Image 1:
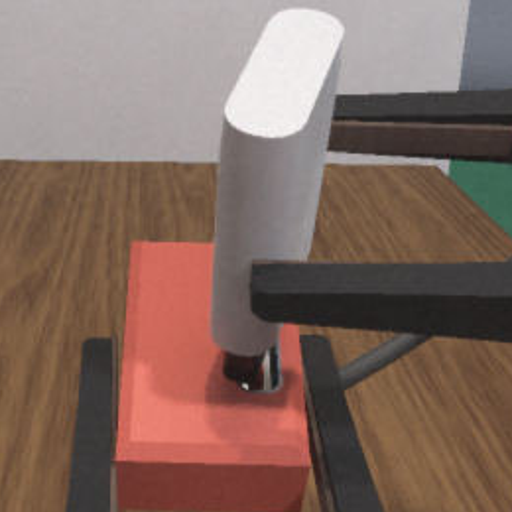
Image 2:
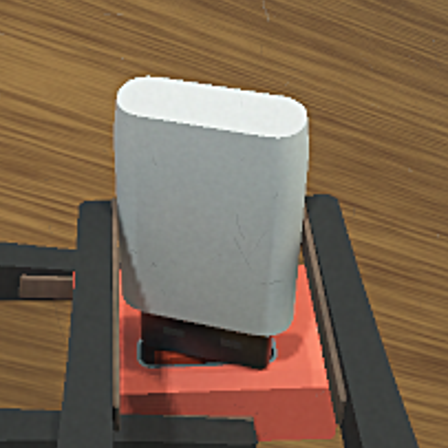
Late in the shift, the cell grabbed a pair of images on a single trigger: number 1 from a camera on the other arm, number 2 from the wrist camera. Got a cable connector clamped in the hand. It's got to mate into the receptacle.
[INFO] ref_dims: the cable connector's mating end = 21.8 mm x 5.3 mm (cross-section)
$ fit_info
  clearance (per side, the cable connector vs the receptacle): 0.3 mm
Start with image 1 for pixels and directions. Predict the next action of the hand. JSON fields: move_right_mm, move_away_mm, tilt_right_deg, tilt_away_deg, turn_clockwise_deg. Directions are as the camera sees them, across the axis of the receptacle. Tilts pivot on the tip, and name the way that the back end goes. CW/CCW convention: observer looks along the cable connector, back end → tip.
{"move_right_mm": 0.1, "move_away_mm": 0.1, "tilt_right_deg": 0, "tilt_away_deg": 1, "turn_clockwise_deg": -19}

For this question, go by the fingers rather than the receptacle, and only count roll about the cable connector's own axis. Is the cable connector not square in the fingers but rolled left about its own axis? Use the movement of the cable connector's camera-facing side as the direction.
yes

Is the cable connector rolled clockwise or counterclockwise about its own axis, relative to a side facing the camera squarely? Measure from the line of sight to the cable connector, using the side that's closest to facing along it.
clockwise
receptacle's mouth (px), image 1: (257, 332)
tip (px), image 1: (257, 330)
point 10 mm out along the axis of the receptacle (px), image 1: (261, 291)
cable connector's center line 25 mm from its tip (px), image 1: (269, 217)
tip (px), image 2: (205, 346)
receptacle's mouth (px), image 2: (206, 349)
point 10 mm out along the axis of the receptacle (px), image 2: (207, 308)
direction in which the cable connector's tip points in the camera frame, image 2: [0.02, 0.79, 0.61]
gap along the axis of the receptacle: 0.8 mm
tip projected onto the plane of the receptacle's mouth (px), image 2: (205, 349)
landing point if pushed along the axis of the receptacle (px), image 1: (256, 333)

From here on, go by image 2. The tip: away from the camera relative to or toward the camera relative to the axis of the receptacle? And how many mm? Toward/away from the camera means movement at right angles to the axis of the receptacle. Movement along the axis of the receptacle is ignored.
0.1 mm away
